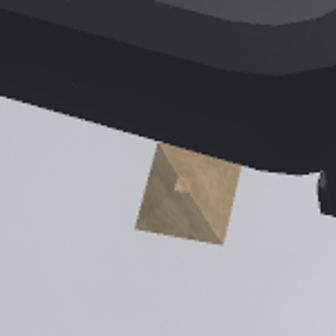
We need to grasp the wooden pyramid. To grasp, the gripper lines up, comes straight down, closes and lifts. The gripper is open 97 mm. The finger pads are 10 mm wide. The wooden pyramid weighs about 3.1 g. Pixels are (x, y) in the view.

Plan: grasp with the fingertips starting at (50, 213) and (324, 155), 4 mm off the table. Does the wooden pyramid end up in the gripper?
No
